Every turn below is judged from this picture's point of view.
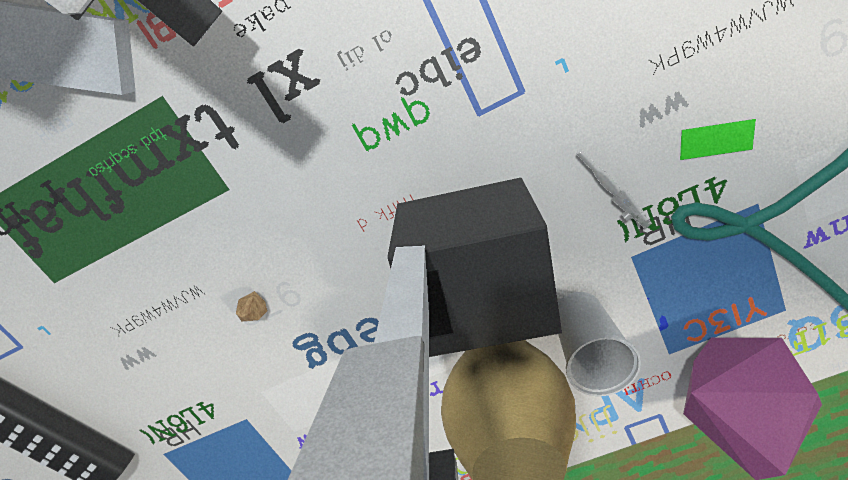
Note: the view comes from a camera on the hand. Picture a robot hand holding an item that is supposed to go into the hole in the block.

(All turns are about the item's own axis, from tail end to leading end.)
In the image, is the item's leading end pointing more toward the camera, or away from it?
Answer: away
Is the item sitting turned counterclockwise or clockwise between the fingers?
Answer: clockwise
